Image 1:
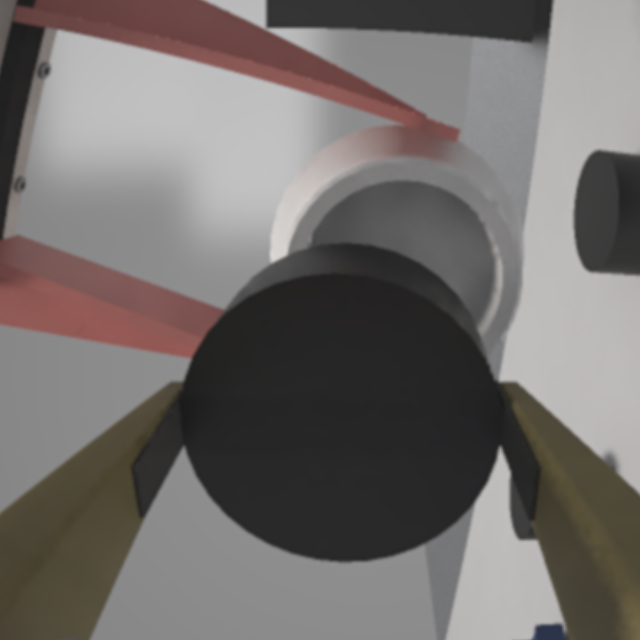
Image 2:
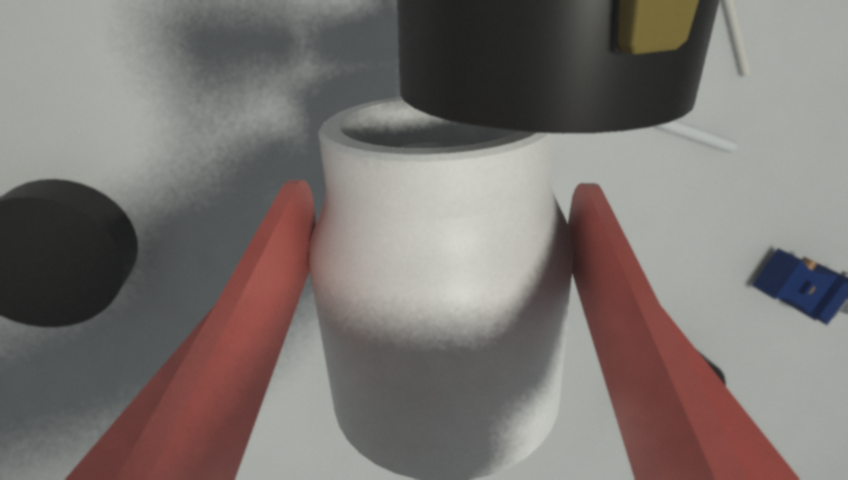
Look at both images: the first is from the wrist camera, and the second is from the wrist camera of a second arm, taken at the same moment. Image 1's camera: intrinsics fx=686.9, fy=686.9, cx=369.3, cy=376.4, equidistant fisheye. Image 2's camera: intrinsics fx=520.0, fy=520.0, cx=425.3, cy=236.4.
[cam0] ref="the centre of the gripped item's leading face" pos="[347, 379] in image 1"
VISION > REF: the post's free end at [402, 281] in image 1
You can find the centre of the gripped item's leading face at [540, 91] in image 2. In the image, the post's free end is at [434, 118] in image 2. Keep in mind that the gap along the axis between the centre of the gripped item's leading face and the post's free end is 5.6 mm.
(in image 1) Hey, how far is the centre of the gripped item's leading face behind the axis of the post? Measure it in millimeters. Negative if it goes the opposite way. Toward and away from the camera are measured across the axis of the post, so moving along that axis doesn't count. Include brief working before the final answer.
Image 1: leading end at [347, 379], post at [402, 281]
Image 2: leading end at [540, 91], post at [434, 118]
Let g be the gap along the axis, d the offset away from image 1's camera, and s the offset to the right in image 1
s ≈ -10.5 mm
In image 1 it looks 17.2 mm out along the axis: 0.23 g + 0.96 d + 0.17 s = 17.2
In image 2 it looks 4.1 mm out along the axis: 0.97 g + 0.07 d + 0.24 s = 4.1
Solving: g = 5.5 mm, d = 18.5 mm
Answer: 18.5
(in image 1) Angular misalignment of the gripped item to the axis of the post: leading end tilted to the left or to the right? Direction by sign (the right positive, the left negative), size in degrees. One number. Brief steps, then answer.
Leading end at [347, 379]
20 mm back along its center line: [339, 425]
If it were straight, that would be at [342, 421]
The difference has a component of 3.1 px to the left
At about 5.88 px/mm, that's 3.1 / 5.88 = 0.5 mm
Its rear end leans asin(0.5 / 20) = 1° that way, so its leading end points to the right
Answer: 1
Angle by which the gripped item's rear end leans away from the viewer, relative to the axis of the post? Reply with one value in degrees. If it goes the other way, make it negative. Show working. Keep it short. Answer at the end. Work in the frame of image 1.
If it were straight, the gripped item would be seen about 21° from end-on
It's seen about 23° from end-on
Its rear end leans 23 - 21 = 2° away from the viewer, so its leading end points toward the viewer
Answer: 2
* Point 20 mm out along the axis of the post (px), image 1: [406, 308]
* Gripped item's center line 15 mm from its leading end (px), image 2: [548, 7]
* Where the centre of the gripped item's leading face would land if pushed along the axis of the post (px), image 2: [538, 120]
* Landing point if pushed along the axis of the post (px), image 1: [348, 369]
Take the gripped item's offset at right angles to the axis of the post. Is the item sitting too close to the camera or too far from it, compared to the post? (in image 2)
Too close
